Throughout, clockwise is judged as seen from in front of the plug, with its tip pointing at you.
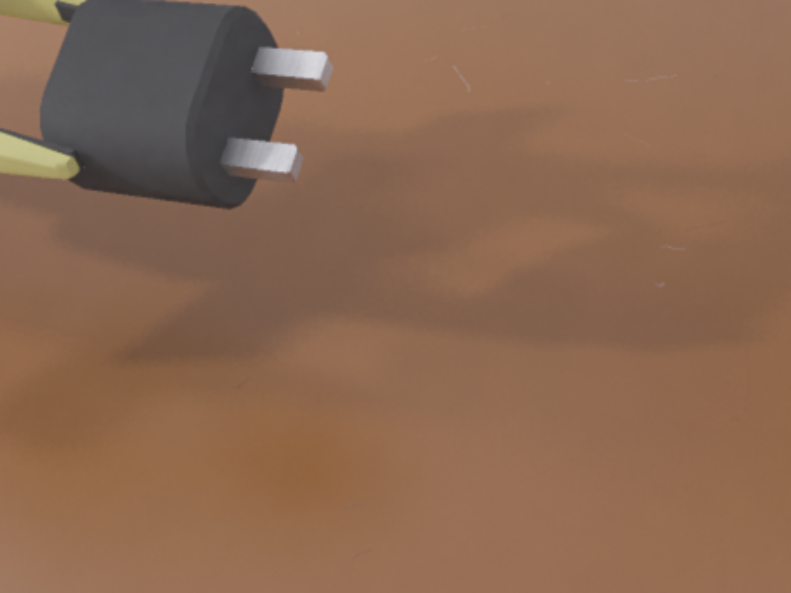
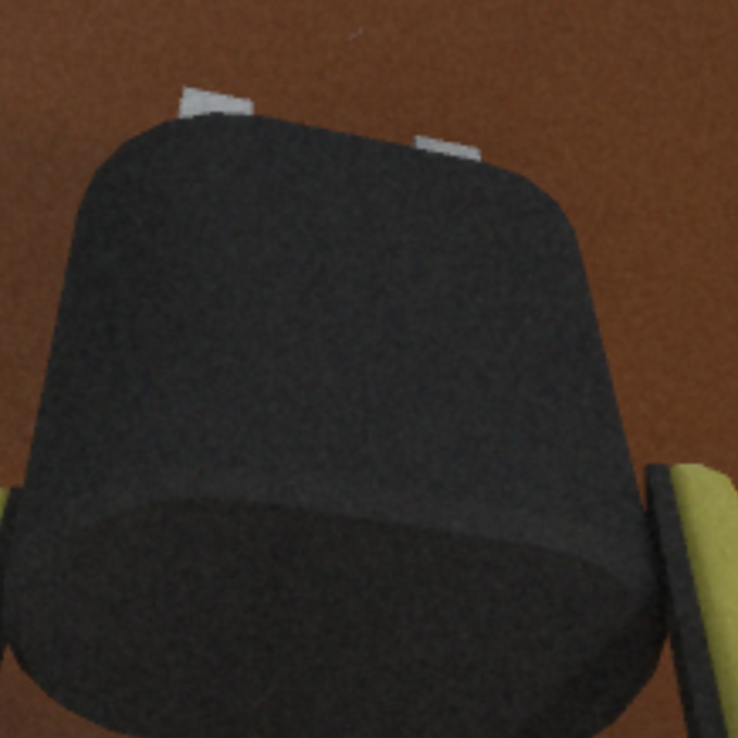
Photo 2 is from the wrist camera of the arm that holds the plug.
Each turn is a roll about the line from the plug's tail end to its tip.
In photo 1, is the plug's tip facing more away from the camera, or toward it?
toward
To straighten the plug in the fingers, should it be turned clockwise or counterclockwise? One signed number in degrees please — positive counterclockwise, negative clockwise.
-19
